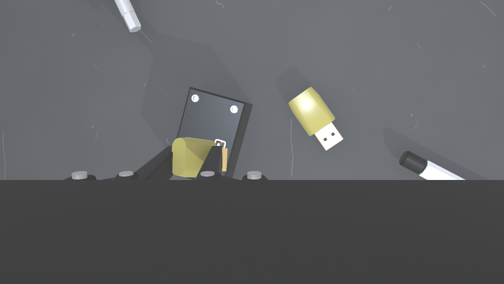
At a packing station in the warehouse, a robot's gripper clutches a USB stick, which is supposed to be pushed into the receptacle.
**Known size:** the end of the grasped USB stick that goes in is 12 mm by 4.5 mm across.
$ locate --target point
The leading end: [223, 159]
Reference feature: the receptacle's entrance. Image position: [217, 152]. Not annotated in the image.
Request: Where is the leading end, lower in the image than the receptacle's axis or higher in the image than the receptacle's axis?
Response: Lower

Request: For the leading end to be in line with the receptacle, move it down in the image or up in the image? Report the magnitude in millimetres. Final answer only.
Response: Up, 2.9 mm

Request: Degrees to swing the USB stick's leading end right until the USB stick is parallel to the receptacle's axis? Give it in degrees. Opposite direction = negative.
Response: -20.3

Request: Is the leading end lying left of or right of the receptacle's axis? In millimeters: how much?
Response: Right, 7.0 mm

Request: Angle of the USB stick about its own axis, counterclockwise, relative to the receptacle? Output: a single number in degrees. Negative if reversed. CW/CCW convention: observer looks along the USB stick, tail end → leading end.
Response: 15.1

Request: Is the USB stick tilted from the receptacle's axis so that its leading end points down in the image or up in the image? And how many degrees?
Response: Down, 6.7°

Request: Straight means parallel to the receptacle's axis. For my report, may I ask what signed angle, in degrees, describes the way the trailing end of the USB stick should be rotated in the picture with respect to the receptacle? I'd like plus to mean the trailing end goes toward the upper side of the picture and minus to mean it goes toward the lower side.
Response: -6.7°

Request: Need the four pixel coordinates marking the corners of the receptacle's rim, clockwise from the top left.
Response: [216, 140], [224, 142], [219, 163], [210, 161]

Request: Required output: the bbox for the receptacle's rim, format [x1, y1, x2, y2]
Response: [210, 140, 224, 163]

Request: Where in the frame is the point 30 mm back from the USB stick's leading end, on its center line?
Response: [186, 157]

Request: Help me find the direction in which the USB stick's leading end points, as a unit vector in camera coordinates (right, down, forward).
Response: [0.50, 0.08, 0.86]

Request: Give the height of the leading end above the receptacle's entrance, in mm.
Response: 14.2 mm

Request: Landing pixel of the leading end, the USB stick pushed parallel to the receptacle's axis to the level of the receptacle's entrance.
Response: [229, 157]

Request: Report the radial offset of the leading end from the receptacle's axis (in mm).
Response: 7.6 mm
